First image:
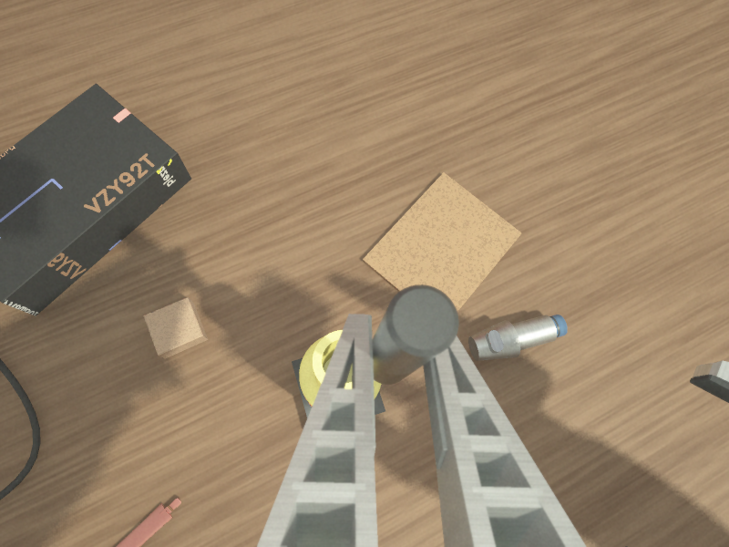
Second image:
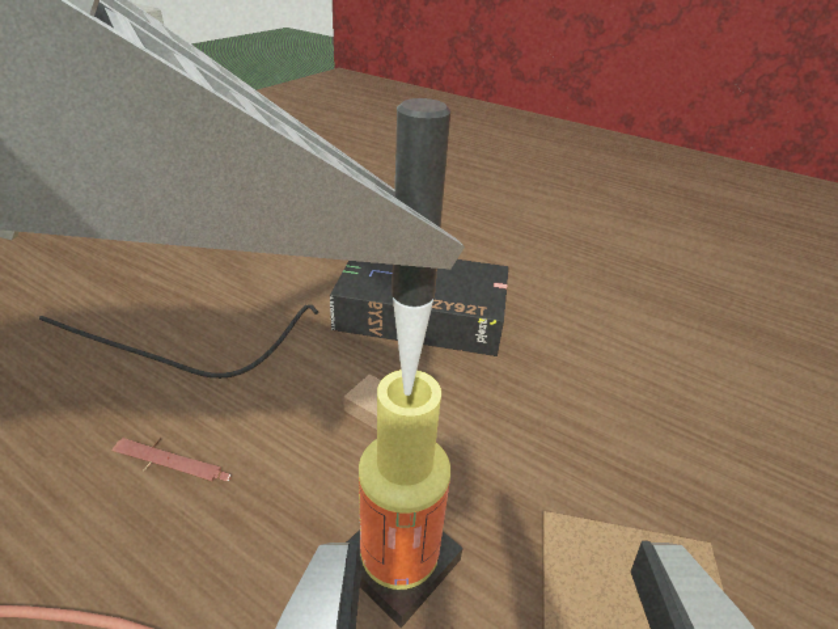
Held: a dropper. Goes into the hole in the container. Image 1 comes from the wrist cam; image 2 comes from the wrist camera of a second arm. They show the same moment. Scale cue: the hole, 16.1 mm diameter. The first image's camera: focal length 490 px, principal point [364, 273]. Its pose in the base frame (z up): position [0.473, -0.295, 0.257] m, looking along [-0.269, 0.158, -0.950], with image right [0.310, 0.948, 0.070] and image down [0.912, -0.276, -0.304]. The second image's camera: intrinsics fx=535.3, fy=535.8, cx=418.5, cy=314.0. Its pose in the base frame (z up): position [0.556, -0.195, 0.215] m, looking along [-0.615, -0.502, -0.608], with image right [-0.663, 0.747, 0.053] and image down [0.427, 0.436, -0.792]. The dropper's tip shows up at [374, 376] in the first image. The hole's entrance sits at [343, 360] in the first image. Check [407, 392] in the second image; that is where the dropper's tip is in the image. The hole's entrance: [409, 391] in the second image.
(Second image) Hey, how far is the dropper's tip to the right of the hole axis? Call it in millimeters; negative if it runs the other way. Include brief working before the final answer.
Tip at [407, 392], hole at [409, 391]
Gap along the axis ≈ 11.9 mm
Pushed straight in, it lands at [406, 417]
Its miss has a component of 1.6 px to the left
Scale that way ≈ 2.86 px/mm
Offset = 1.6 / 2.86 = 0.6 mm
Answer: -0.6
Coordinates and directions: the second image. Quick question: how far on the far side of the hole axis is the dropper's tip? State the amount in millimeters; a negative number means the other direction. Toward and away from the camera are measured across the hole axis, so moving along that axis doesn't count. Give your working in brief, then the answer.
Tip at [407, 392], hole at [409, 391]
Gap along the axis ≈ 11.9 mm
Pushed straight in, it lands at [406, 417]
Its miss has a component of 25.8 px nearer to the camera
Scale that way ≈ 2.13 px/mm
Offset = 25.8 / 2.13 = 12.1 mm
Answer: -12.1
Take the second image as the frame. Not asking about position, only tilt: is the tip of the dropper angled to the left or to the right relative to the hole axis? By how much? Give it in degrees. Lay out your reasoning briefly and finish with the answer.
Tip at [407, 392]
50 mm back along its center line: [415, 262]
If it were straight, that would be at [415, 262]
The difference has a component of 0.0 px to the left
At about 3.71 px/mm, that's 0.0 / 3.71 = 0.0 mm
Its top leans asin(0.0 / 50) = 0° that way
Answer: 0°
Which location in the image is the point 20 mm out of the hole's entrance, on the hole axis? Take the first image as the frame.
[345, 352]
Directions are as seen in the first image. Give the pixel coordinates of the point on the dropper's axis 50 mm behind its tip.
[392, 355]
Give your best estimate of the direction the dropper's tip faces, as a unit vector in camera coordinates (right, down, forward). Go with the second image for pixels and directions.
[-0.05, 0.79, 0.61]
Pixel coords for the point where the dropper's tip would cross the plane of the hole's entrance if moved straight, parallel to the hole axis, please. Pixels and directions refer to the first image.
[371, 380]
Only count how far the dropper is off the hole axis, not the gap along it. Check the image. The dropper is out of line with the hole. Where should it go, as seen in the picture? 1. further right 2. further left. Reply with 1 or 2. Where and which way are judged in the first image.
2
